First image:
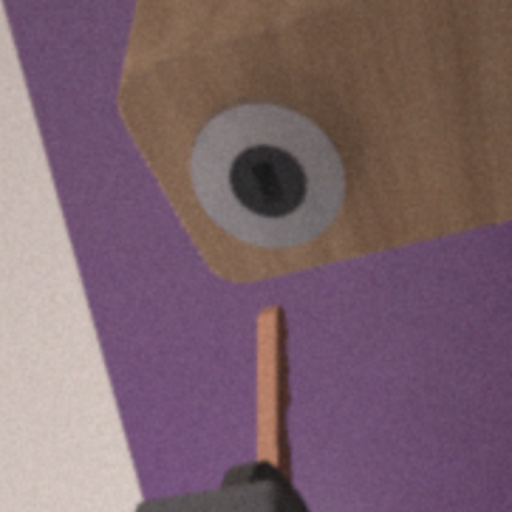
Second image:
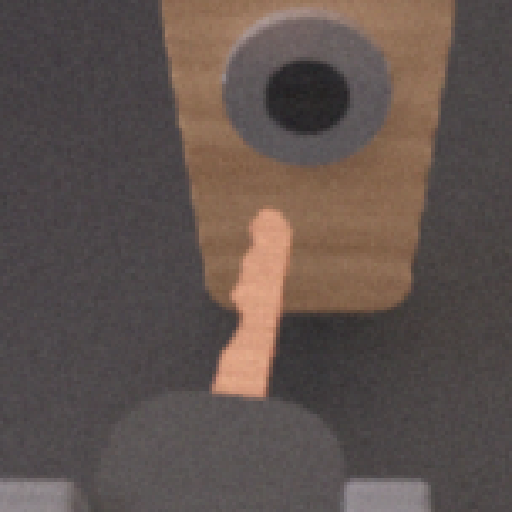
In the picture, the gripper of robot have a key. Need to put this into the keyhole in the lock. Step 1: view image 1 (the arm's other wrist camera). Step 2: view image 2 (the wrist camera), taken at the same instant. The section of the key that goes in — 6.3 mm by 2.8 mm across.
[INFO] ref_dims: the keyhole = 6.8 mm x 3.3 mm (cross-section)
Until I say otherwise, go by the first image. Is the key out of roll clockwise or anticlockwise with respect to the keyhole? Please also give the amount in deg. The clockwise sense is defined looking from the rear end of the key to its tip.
0.0 degrees
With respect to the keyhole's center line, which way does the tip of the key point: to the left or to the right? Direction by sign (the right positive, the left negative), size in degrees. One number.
-3.4
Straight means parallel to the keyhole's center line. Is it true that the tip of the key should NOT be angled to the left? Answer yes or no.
yes
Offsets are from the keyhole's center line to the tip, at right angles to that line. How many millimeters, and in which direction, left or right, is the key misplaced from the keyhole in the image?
2.1 mm, right
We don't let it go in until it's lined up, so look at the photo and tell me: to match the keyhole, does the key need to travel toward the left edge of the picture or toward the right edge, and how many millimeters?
Toward the left edge, 2.1 mm
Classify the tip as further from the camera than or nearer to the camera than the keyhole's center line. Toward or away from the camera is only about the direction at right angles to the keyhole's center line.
further
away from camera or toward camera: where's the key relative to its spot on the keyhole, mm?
away from camera, 4.2 mm
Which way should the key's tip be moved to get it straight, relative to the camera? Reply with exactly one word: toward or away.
away
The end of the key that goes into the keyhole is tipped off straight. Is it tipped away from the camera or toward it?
toward
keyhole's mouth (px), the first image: (268, 183)
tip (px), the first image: (274, 310)
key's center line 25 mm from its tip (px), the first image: (275, 459)
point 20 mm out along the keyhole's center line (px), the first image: (261, 278)
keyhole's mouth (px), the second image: (307, 98)
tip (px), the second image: (271, 217)
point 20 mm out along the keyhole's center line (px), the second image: (307, 208)
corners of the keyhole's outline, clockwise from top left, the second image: (282, 88), (331, 88), (331, 108), (283, 108)
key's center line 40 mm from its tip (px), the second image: (222, 489)
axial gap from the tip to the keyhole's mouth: 21.5 mm
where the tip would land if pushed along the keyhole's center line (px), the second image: (273, 99)
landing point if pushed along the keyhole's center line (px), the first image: (280, 209)
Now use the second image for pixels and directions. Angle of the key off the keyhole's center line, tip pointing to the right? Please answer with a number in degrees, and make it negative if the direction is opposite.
7.0
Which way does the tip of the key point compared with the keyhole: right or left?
Right
